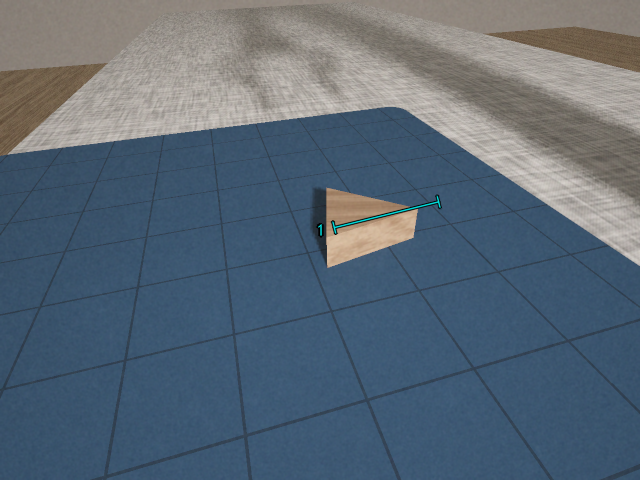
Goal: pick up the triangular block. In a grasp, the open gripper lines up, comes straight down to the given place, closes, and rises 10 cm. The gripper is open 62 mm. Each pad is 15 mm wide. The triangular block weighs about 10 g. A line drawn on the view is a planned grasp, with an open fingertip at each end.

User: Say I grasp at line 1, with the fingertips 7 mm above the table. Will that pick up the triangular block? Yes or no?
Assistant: No
